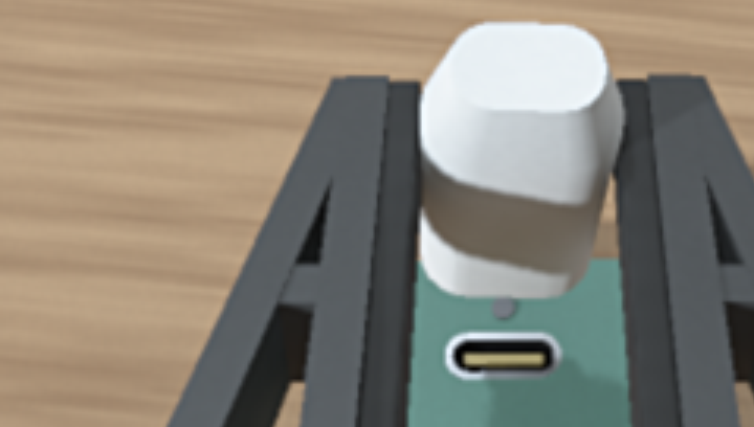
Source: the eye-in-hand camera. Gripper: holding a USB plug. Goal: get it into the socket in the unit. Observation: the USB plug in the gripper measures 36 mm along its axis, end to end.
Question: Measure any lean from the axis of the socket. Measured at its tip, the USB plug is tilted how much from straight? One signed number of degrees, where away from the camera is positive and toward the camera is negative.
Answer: +2°
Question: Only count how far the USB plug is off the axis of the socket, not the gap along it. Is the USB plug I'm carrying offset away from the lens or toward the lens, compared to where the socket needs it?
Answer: It's offset away from the lens.
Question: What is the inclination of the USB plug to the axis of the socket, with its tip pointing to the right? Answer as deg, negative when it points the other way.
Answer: -3
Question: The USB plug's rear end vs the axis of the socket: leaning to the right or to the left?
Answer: right
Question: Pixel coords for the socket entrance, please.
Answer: [503, 355]
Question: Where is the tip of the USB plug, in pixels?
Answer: [501, 283]
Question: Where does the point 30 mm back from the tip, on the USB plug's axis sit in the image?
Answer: [522, 109]
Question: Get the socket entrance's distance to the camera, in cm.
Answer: 13.4 cm
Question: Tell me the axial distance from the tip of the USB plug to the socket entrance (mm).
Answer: 8 mm
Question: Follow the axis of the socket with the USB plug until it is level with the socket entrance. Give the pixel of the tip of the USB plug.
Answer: [502, 319]
